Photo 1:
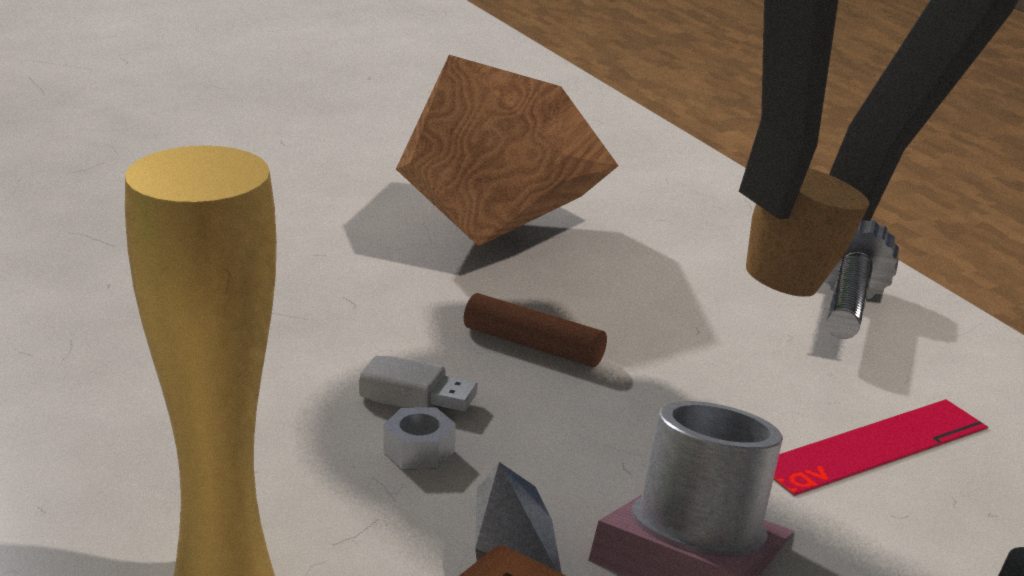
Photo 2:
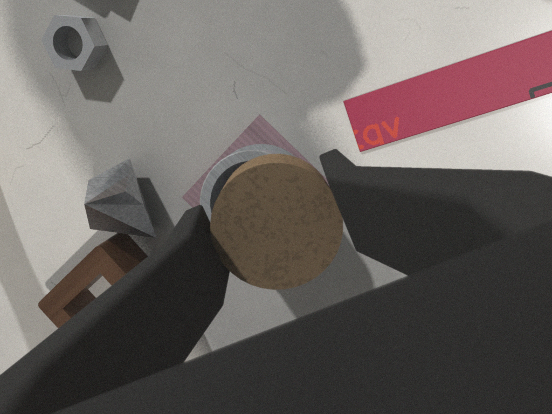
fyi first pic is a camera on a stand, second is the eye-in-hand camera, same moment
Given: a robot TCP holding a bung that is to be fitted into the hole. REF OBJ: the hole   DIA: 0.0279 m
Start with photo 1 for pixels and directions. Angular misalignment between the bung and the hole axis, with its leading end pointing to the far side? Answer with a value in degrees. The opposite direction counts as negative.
+7
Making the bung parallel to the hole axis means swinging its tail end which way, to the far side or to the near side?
Far side
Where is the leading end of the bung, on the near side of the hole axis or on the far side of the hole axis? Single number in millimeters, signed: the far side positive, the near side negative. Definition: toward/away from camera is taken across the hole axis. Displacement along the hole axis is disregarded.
+10.2
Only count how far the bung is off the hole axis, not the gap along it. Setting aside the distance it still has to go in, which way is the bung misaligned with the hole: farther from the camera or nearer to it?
Farther
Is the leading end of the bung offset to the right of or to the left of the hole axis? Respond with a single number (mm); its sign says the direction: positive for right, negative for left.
+7.4
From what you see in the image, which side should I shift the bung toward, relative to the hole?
The left
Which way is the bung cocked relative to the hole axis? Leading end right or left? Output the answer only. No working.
Left
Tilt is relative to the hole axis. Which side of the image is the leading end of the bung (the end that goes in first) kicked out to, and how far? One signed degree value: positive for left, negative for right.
8°
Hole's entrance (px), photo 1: (721,423)
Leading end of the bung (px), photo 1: (780,278)
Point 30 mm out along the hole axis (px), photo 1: (743,322)
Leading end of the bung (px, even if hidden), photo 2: (276,194)
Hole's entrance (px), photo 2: (252,203)
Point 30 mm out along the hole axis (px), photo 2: (240,212)
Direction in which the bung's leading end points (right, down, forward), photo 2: [0.00, -0.27, 0.96]
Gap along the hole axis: 41.9 mm
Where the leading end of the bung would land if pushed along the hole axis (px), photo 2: (285,185)
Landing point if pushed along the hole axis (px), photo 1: (749,418)
